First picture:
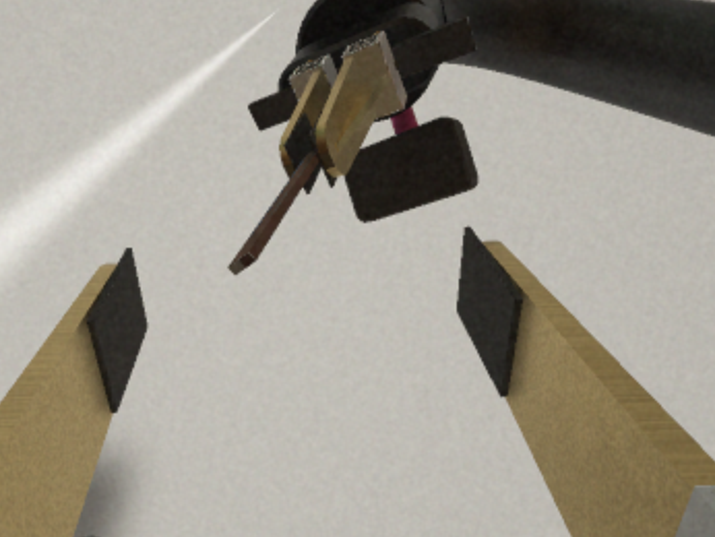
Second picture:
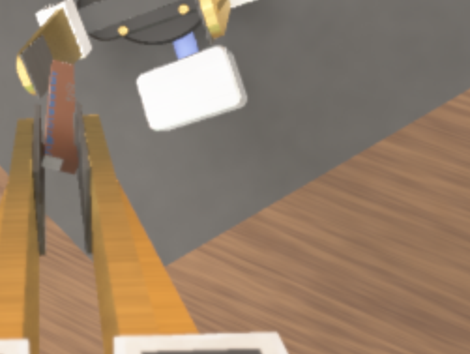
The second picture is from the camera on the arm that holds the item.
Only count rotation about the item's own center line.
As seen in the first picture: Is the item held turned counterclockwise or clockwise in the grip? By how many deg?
19° counterclockwise
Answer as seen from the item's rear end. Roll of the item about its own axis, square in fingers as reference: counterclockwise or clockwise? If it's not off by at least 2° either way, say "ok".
clockwise
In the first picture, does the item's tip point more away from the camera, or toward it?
toward
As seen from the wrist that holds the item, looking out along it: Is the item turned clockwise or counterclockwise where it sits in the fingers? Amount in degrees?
19° clockwise
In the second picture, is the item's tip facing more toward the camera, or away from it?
away
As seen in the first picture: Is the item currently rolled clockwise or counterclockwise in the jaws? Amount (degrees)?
19° counterclockwise
